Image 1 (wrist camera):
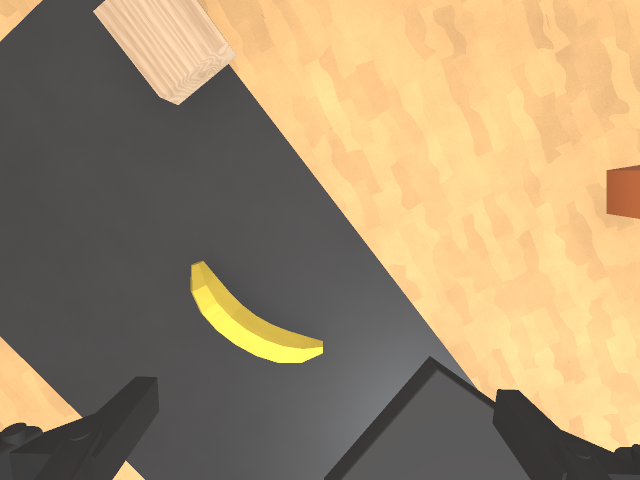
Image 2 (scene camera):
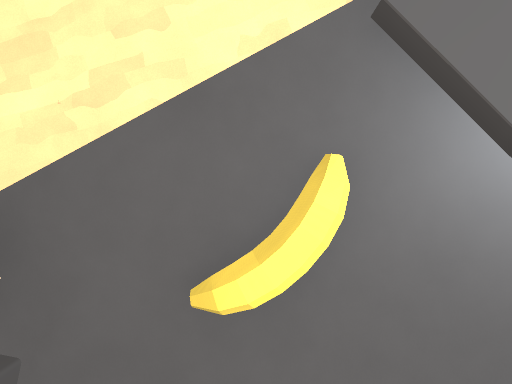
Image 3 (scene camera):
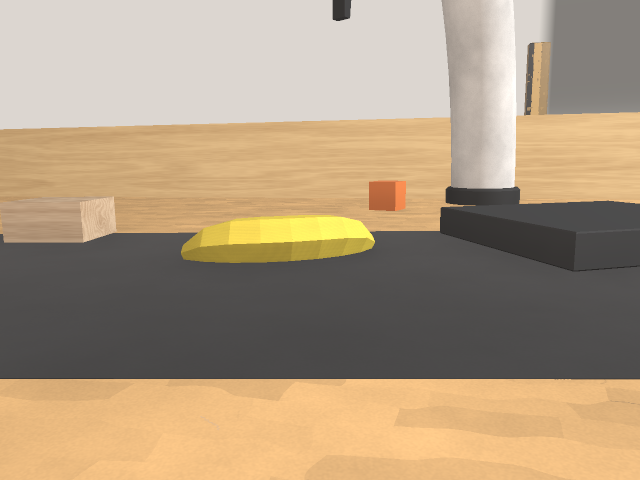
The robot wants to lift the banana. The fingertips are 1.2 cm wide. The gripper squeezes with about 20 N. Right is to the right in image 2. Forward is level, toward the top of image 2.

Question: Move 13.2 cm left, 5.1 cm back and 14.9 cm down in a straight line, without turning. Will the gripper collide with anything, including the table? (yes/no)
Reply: no
